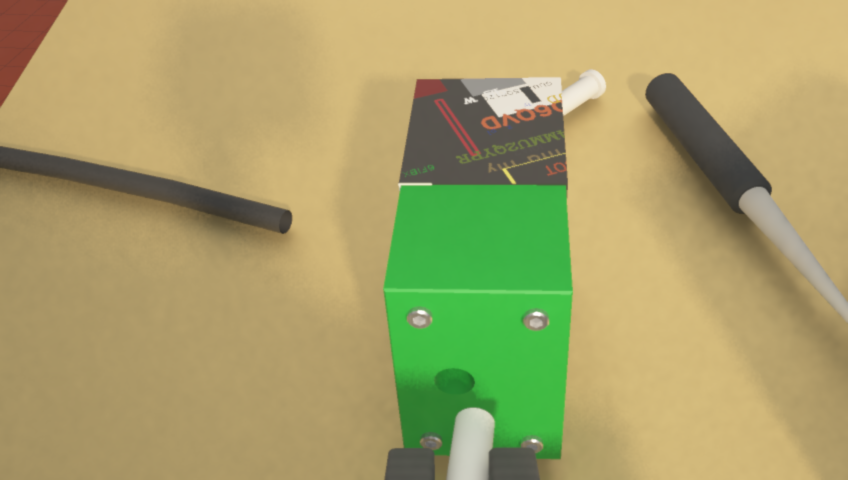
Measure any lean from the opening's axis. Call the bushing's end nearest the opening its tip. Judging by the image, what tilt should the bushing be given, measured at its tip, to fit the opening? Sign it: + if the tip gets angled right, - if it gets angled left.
-4°

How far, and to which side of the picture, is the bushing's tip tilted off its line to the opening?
4° to the right

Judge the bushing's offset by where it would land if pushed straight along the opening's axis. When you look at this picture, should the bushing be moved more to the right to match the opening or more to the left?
left

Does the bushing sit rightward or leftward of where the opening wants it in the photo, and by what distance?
Rightward, 3.8 mm

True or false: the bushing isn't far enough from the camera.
True

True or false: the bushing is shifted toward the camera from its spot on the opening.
True

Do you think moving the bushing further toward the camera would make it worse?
Yes

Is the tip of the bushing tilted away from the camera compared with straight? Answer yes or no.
yes

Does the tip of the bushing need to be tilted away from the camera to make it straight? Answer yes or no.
no

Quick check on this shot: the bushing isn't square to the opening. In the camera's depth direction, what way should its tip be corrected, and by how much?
Toward the camera, 8°
